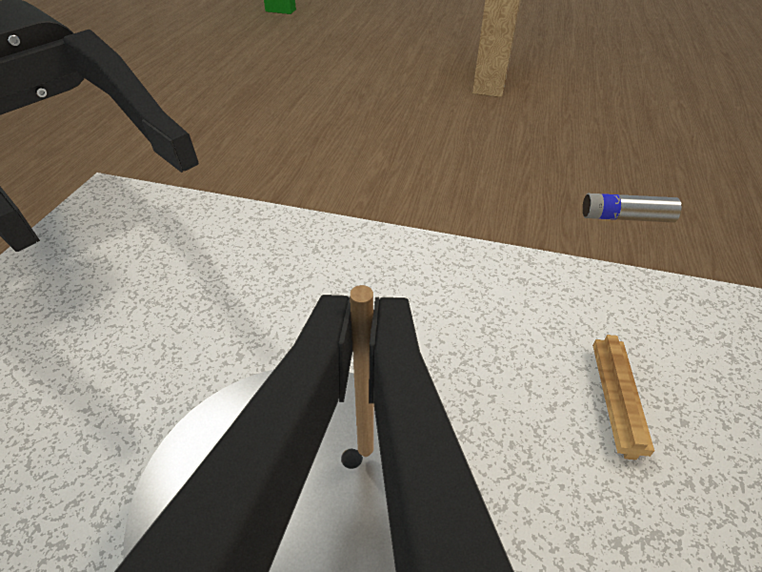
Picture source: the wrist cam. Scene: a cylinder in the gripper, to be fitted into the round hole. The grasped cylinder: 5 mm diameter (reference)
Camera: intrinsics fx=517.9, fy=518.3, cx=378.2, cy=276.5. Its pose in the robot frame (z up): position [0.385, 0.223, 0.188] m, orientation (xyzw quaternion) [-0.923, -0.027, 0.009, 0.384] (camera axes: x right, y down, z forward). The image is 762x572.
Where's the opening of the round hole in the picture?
(351, 458)

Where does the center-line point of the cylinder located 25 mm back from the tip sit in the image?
(364, 410)

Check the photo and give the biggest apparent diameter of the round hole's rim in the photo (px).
21

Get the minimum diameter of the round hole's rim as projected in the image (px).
20

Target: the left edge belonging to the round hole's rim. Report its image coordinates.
(341, 459)

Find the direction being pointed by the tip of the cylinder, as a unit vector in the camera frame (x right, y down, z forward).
[0.00, 0.71, 0.70]

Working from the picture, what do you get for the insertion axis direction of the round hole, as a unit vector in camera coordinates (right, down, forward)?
[0.00, 0.71, 0.70]

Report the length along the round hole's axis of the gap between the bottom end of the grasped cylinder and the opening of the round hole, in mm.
4

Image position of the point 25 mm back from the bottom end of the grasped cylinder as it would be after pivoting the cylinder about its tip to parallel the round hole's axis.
(364, 410)

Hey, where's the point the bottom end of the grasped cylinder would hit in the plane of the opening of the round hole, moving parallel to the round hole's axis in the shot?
(366, 458)

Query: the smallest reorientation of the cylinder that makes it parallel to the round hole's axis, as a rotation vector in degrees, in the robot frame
[0, 0, 0]

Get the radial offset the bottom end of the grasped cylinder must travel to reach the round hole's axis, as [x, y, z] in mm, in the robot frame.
[-4.5, -0.1, 0.0]

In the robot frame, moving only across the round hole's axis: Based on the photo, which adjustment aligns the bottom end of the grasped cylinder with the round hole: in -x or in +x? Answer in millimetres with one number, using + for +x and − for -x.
-5
